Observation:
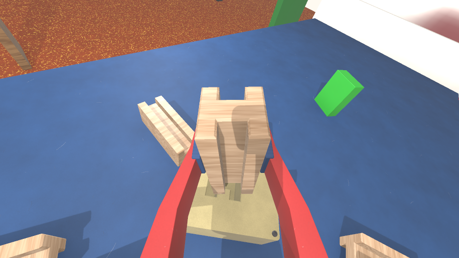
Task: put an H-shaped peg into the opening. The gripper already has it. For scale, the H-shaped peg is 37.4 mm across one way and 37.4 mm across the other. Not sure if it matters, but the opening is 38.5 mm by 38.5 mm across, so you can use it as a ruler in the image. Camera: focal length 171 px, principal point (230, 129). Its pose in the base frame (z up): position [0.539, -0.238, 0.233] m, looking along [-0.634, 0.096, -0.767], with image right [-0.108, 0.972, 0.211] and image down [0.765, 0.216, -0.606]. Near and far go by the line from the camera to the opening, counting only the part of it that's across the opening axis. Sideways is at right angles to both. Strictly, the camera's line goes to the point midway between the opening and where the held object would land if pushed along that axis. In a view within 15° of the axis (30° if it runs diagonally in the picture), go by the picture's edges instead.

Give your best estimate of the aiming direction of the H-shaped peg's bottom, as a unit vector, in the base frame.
[-0.08, 0.22, -0.97]
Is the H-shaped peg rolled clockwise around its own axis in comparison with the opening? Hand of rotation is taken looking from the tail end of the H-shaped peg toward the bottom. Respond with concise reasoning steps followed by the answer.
Across its bottom, its midline runs from (216, 175) to (249, 175)
Matched to the opening, that would run from (216, 174) to (249, 177)
So it's rolled about 7° counterclockwise
Answer: no
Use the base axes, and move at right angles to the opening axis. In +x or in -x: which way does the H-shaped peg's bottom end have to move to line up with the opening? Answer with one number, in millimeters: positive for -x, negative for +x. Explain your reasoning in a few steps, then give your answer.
Move right ≈ -4.2 mm, along [0.34, 0.94, 0.00]
Move away from the camera ≈ 1.1 mm, along [-0.94, 0.34, 0.00]
x: -4.2 × 0.34 + 1.1 × -0.94 = -2.5 mm
Answer: +2.5
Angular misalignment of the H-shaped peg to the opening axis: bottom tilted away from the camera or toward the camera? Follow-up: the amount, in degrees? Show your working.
Bottom at (232, 175)
50 mm back along its center line: (232, 153)
If it were straight, that would be at (246, 151)
The difference has a component of 7.8 px toward the camera
At about 1.03 px/mm, that's 7.8 / 1.03 = 7.6 mm
Its tail end leans asin(7.6 / 50) = 9° that way, so its bottom points away from the camera
Answer: away, 9°
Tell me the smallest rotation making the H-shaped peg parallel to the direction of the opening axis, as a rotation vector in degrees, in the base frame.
[-13, -5, 0]
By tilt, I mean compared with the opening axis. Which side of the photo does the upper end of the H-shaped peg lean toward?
The left.
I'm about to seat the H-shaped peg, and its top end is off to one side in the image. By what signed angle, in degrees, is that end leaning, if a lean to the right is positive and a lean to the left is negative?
-10°
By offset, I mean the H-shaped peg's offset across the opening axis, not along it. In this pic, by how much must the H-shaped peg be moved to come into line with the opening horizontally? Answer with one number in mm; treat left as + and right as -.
+4.2 mm
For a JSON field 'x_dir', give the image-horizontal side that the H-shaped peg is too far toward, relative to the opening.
right
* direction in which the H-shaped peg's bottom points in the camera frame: [0.02, 0.57, 0.82]
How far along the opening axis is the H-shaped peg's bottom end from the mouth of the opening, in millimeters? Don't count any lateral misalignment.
Unclear from this far: about 7 to 28 mm. A closer look would help.
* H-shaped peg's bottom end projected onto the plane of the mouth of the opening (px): (228, 183)
